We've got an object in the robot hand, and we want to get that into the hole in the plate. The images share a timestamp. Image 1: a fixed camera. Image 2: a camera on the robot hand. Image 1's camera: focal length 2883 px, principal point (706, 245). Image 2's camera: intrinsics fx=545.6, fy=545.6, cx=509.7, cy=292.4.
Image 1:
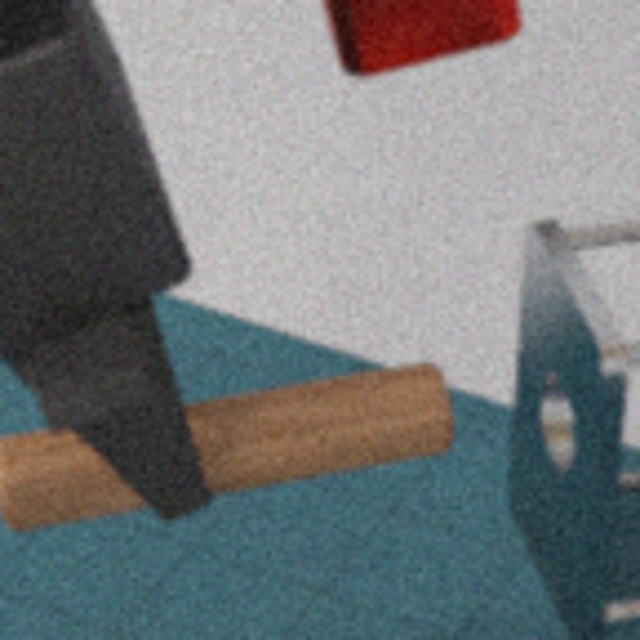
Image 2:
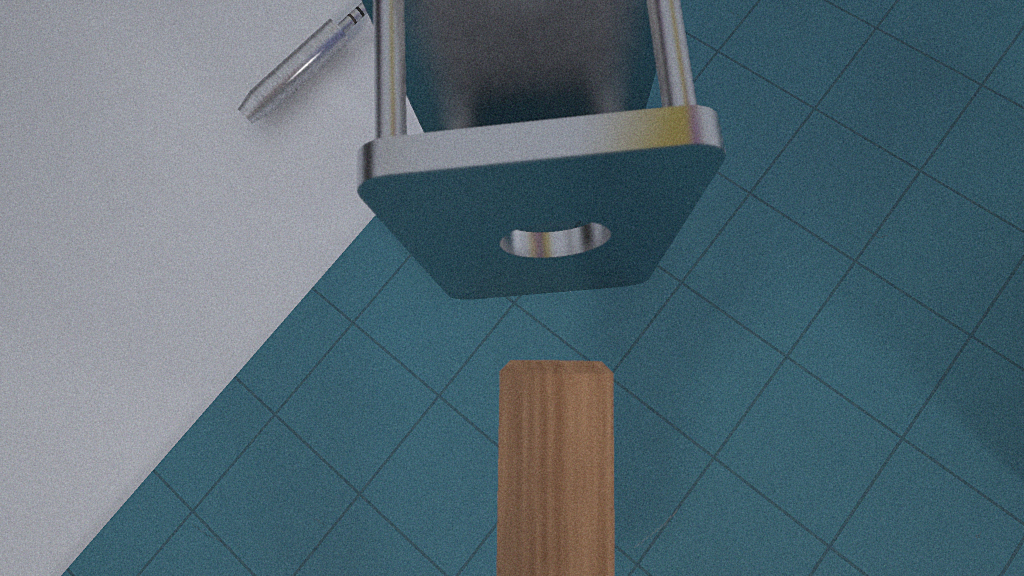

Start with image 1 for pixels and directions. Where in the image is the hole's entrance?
(557, 422)
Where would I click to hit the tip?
(446, 405)
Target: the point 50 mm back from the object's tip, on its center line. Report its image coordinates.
(219, 446)
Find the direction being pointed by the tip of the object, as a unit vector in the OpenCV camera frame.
[0.97, -0.17, 0.20]
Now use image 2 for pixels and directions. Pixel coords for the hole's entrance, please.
(555, 240)
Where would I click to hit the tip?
(555, 360)
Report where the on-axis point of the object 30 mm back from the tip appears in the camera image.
(555, 532)
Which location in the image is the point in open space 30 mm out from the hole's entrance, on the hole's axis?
(568, 388)
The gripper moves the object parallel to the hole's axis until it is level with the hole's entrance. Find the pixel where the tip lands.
(544, 228)
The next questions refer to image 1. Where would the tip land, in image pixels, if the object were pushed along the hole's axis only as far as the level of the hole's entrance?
(556, 389)
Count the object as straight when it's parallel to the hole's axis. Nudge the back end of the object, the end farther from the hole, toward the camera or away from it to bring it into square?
Toward the camera
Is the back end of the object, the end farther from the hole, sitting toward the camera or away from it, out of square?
Away from it
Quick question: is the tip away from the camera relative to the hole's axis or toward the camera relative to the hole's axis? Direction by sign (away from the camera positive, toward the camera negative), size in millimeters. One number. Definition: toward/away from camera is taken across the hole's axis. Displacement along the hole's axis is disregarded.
-3
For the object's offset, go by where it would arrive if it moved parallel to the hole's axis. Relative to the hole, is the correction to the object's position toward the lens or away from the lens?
Away from the lens
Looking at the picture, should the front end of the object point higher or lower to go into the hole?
lower
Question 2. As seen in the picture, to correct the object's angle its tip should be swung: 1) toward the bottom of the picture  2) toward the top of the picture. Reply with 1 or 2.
1
